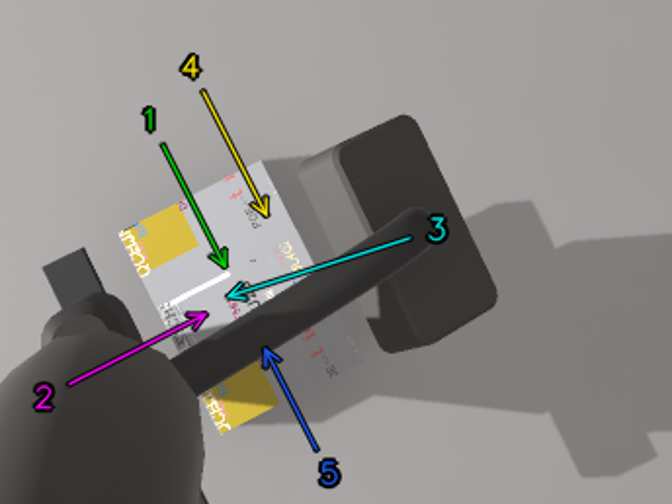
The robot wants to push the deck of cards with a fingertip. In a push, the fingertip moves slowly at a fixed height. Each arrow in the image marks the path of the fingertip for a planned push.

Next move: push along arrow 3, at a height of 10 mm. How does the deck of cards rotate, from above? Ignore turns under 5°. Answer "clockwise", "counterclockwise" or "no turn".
no turn
